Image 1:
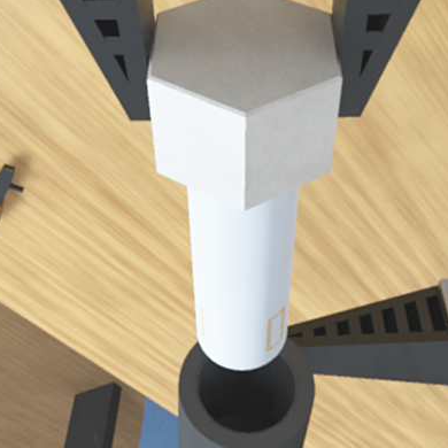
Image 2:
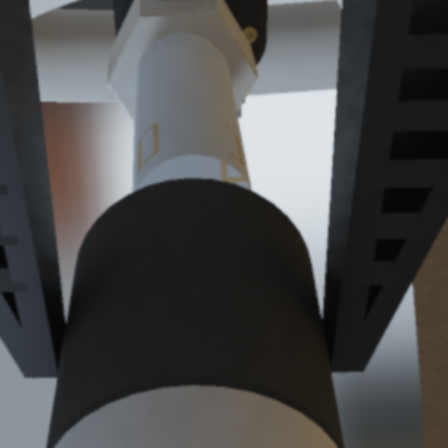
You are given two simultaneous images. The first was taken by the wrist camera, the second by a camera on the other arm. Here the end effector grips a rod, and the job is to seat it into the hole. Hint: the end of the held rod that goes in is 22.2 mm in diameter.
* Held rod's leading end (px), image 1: [242, 327]
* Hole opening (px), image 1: [247, 383]
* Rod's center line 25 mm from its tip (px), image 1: [242, 268]
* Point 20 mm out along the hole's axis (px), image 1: [251, 342]
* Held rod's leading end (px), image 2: [193, 212]
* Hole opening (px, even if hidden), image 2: [194, 284]
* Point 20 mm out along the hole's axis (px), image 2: [193, 217]
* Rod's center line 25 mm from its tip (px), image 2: [188, 154]
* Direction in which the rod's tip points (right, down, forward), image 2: [0.05, 0.60, -0.80]
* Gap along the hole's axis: 26.4 mm
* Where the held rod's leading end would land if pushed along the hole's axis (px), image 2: [194, 299]
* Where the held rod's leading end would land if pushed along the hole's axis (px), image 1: [236, 383]

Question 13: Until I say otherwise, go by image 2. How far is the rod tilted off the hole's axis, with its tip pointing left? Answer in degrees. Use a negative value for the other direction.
-2

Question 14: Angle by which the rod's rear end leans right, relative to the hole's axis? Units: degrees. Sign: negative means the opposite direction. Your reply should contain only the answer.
-2

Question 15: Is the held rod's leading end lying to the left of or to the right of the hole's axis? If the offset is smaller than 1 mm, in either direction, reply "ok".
ok

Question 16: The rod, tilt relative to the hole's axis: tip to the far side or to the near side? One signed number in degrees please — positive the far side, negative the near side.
-3

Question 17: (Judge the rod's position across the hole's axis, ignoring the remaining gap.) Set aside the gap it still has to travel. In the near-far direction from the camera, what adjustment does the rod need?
Move it nearer the camera.

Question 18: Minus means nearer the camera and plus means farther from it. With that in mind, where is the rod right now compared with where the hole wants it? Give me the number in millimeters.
+2.9 mm

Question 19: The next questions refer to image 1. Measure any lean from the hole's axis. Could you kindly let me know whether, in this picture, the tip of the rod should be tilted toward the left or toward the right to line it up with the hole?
The tip should be tilted toward the left.
